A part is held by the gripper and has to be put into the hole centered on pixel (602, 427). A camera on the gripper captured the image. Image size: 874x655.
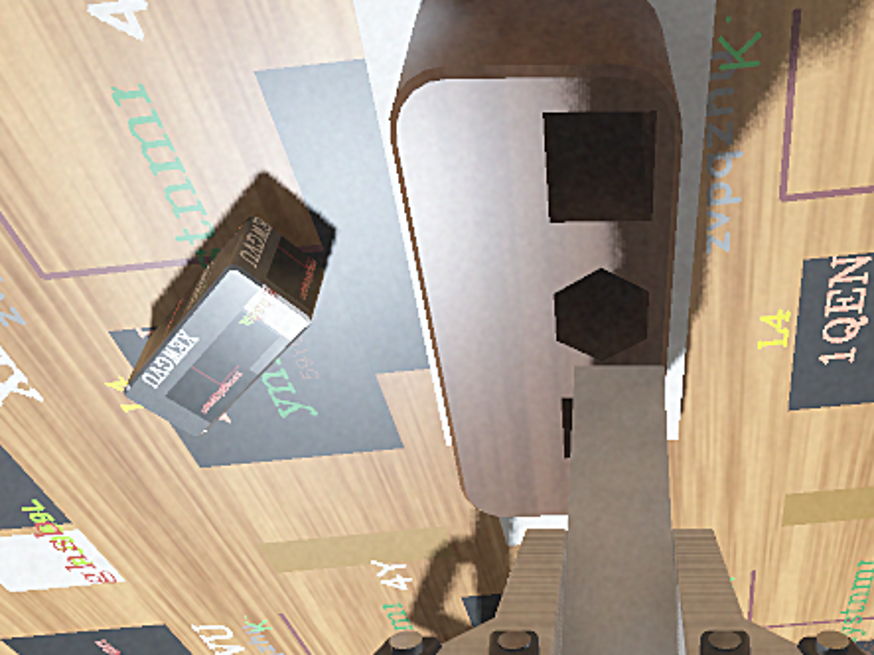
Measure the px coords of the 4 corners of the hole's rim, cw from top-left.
(560, 397), (643, 395), (641, 456), (564, 458)
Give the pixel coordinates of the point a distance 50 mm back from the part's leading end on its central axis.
(619, 580)
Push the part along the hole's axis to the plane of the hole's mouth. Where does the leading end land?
(616, 364)
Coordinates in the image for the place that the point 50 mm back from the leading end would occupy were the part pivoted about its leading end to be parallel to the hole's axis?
(633, 571)
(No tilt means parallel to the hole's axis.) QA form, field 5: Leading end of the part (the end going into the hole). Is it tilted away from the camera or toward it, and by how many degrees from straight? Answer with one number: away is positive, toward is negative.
-3°
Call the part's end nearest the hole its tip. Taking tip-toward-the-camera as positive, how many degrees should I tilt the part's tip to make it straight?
-3 degrees
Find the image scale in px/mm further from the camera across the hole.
3.1
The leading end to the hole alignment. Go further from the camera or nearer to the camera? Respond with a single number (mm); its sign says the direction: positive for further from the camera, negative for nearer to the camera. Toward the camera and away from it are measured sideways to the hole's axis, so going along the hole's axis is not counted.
+19
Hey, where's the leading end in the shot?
(619, 396)
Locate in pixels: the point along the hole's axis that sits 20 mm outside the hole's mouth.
(605, 485)
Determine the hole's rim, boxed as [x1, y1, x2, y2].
[560, 395, 643, 458]
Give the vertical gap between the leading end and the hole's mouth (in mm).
11 mm
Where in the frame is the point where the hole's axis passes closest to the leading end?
(604, 460)
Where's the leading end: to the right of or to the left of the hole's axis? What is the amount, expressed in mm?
Right, 4 mm
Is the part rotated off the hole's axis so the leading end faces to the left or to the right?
Right
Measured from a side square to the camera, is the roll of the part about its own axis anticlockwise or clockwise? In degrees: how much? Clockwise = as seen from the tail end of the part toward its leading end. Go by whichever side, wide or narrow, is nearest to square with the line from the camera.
0°
